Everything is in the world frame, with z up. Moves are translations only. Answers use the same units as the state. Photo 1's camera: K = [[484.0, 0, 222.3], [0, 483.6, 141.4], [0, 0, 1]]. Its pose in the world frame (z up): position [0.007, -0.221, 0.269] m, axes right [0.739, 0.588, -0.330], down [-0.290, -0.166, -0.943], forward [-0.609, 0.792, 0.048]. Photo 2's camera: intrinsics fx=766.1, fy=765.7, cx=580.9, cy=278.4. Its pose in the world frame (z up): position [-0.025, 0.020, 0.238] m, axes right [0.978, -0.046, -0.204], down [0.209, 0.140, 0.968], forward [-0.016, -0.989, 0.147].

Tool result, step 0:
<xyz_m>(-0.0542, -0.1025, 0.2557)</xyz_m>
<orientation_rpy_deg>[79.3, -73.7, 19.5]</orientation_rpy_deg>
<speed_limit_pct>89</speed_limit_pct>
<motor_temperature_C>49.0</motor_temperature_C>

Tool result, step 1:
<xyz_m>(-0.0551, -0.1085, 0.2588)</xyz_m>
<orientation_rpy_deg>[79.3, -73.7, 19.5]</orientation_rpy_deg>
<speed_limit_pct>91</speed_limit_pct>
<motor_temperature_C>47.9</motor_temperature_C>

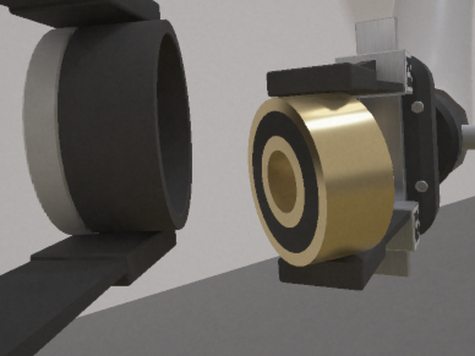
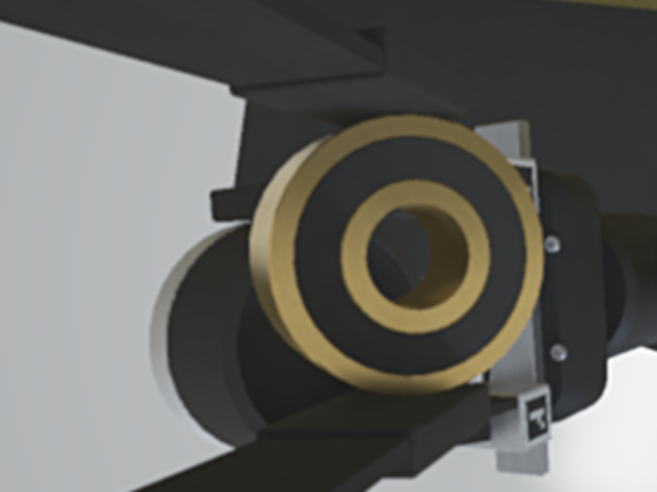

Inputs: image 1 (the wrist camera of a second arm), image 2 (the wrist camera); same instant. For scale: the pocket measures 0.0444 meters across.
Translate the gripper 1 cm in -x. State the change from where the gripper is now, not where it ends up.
(-0.0100, 0.0000, 0.0000)

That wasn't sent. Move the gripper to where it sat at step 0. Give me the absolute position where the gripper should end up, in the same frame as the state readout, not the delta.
(-0.0542, -0.1025, 0.2557)

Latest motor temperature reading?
47.9 C
